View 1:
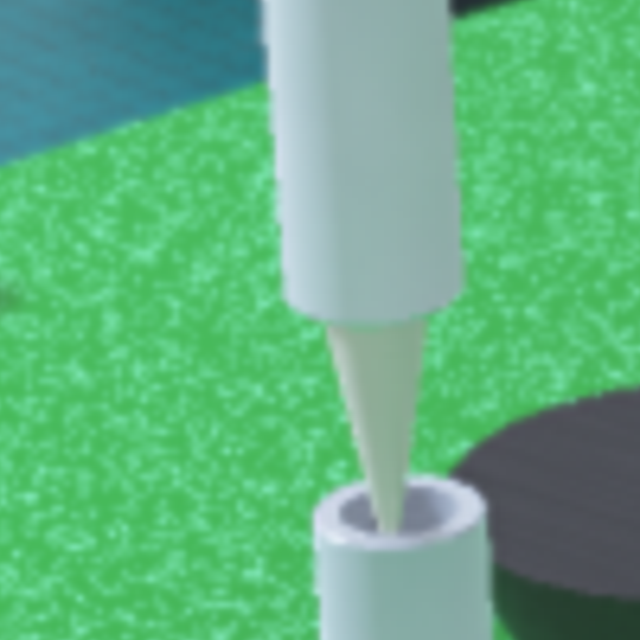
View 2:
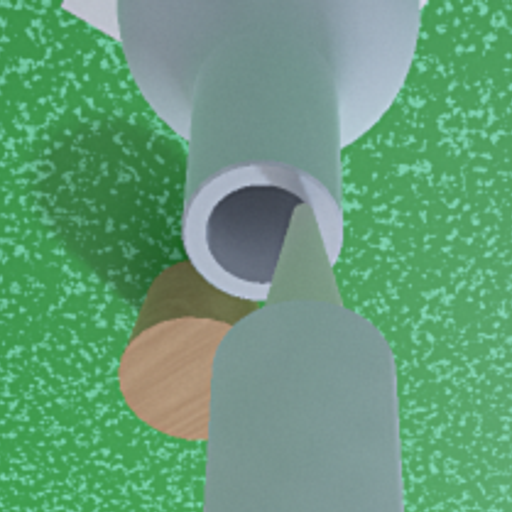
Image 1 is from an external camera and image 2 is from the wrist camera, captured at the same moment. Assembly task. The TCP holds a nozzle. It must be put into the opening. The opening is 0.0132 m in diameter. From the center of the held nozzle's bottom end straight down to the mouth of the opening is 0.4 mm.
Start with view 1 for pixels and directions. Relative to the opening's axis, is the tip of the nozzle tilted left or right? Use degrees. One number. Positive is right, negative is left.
0
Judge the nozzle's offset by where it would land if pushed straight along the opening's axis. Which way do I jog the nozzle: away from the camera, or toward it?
away
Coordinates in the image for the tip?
(389, 529)
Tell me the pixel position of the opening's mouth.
(399, 510)
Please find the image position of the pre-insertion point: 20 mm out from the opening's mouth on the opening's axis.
(388, 336)
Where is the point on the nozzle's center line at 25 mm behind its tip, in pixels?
(375, 310)
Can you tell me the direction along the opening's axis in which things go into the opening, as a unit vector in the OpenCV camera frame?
[0.06, 0.86, 0.51]
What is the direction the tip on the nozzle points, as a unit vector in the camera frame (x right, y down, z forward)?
[0.06, 0.86, 0.51]
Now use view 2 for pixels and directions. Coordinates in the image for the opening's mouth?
(262, 235)
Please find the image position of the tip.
(303, 212)
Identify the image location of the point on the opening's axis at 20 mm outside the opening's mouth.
(259, 350)
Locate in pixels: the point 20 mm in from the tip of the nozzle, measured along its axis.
(303, 328)
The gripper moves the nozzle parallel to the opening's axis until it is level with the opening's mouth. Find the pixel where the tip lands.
(303, 210)
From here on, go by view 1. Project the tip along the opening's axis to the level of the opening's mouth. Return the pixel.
(389, 532)
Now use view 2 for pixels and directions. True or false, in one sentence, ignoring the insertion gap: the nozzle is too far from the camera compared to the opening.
False, it is not too far from the camera.
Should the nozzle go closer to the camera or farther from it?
Farther
